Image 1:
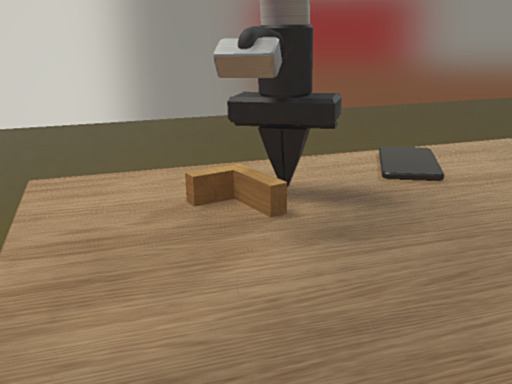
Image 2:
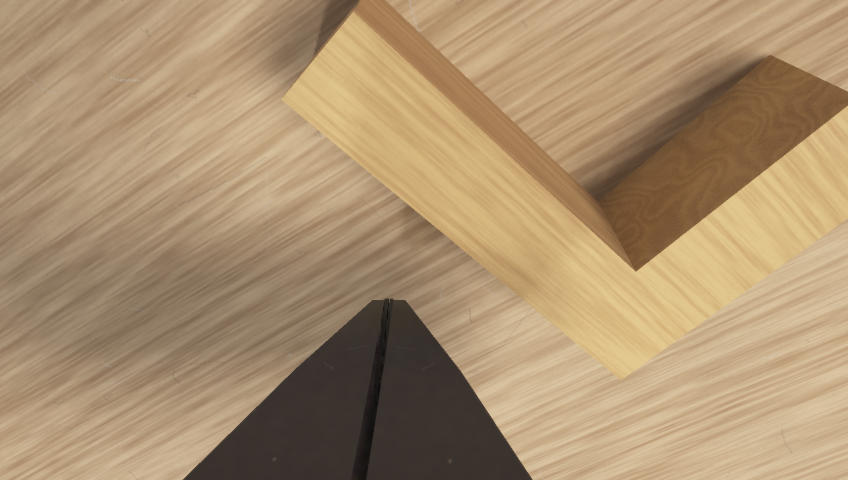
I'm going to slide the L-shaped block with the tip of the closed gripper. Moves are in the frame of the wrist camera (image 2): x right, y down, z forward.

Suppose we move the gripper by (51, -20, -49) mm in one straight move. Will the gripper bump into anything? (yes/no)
yes

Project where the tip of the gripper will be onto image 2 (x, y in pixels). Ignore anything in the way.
(684, 224)

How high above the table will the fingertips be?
42 mm
